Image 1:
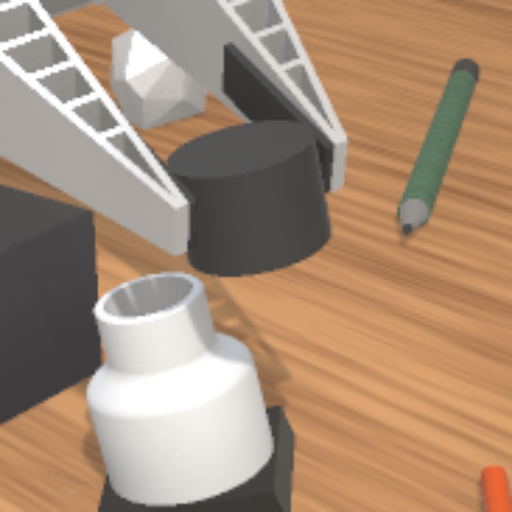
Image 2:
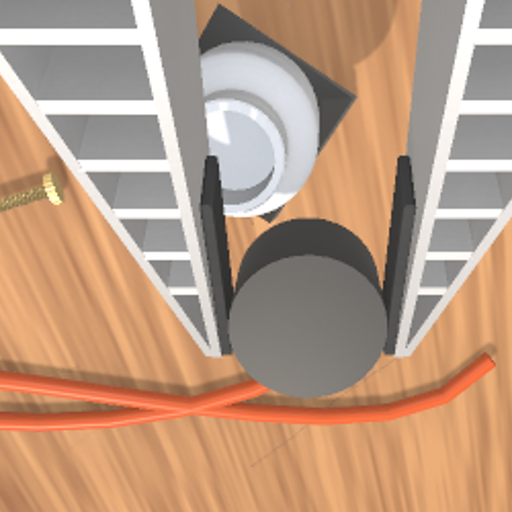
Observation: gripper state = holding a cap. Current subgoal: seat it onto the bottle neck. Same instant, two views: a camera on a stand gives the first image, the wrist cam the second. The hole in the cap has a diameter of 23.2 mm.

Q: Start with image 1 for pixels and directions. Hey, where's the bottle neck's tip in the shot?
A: (147, 296)
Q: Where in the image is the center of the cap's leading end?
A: (259, 245)
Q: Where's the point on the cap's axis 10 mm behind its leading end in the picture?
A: (249, 195)
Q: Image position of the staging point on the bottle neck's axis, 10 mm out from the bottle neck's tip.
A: (135, 249)
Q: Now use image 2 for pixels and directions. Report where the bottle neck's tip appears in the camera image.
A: (227, 159)
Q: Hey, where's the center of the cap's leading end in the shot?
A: (307, 285)
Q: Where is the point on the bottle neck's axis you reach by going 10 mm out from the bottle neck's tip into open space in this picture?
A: (221, 172)
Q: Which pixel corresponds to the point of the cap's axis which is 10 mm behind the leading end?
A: (307, 307)
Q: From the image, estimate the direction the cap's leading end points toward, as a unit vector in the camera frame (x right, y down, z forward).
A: [0.00, -0.49, 0.87]
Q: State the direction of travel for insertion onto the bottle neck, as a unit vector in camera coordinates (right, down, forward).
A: [0.02, -0.47, 0.88]
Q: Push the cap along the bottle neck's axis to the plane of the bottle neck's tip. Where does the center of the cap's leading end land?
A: (308, 266)
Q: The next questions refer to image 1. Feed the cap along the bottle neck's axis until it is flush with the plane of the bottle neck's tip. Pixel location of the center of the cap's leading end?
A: (270, 293)
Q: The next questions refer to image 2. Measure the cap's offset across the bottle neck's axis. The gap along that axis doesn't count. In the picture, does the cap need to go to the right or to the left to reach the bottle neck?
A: It needs to go to the left.
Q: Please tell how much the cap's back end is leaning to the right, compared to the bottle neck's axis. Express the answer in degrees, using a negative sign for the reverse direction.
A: 1
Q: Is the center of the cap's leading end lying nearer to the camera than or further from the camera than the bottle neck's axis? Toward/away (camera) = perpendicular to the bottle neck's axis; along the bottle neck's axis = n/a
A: further
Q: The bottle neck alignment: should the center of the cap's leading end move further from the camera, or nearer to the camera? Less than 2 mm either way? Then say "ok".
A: nearer
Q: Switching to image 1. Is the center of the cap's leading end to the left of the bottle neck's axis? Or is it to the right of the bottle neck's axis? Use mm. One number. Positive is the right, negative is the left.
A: 22.8
